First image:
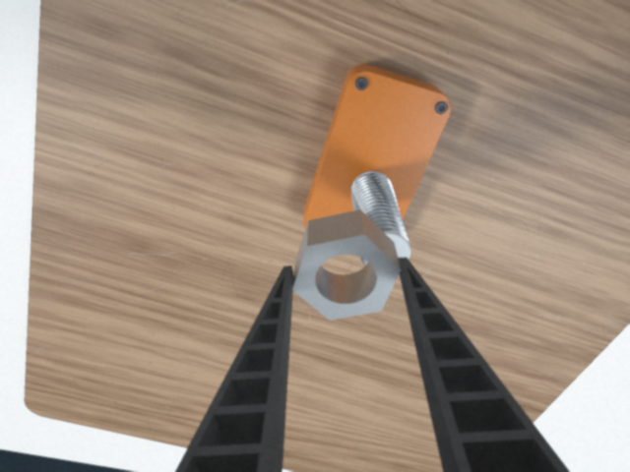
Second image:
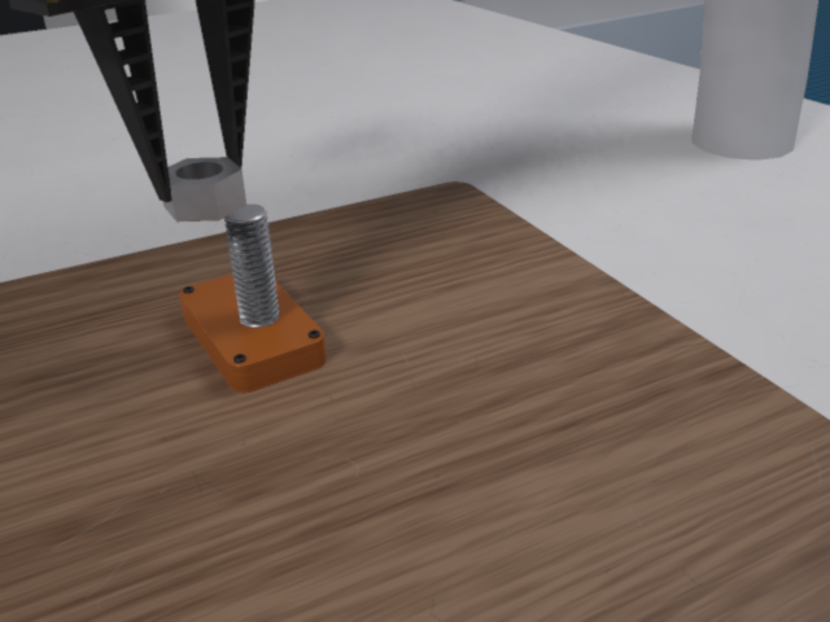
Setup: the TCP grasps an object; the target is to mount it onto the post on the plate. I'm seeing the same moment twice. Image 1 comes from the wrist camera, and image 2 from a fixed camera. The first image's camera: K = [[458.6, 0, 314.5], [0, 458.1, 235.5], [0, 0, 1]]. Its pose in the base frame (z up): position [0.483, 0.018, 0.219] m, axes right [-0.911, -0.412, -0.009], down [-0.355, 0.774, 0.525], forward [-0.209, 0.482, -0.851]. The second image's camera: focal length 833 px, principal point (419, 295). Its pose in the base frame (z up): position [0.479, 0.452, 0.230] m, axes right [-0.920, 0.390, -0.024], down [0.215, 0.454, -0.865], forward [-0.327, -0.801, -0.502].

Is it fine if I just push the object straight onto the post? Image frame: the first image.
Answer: No. Move the object 15.3 mm right and 8.4 mm away from the camera. Then slide it straight on.
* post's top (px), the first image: (385, 254)
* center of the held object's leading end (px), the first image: (343, 251)
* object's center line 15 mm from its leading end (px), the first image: (345, 276)
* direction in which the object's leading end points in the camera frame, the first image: [0.01, -0.52, 0.85]
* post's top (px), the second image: (245, 211)
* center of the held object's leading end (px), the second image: (205, 206)
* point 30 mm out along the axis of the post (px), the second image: (236, 149)
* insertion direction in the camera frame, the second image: [0.02, 0.86, 0.50]
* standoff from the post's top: 6.8 mm
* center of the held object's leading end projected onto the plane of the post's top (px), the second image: (207, 220)
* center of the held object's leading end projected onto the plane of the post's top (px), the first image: (342, 241)
